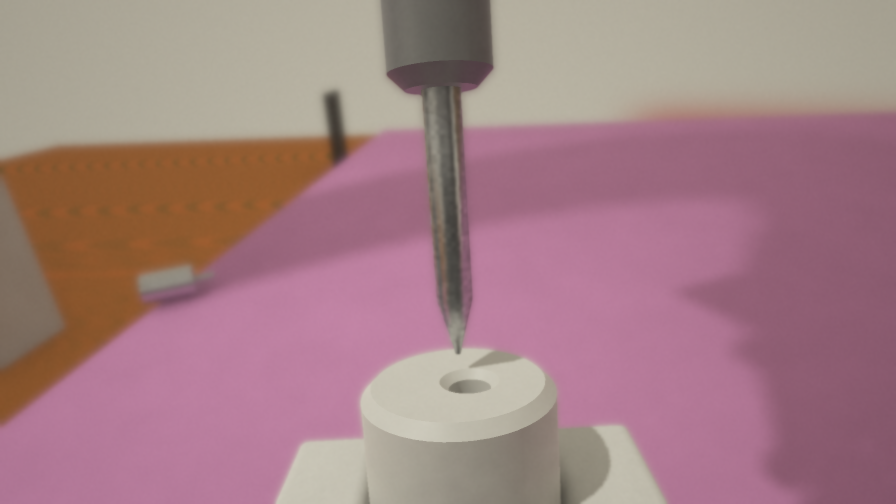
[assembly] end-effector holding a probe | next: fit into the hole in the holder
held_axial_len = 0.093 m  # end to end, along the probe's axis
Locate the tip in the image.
(458, 353)

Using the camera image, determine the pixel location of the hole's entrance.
(469, 380)

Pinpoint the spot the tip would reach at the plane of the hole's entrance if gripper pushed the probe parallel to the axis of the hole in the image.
(459, 370)

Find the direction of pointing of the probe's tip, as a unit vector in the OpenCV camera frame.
[0.06, 0.98, 0.16]

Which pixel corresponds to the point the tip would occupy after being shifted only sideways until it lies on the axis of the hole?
(468, 362)

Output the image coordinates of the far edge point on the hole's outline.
(468, 371)

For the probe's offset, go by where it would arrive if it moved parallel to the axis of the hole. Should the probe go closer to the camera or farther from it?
Closer

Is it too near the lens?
No

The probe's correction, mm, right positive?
1.2 mm

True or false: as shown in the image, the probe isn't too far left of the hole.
False

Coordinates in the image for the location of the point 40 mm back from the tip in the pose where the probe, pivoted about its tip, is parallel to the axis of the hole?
(437, 37)

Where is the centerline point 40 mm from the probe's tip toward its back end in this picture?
(437, 37)
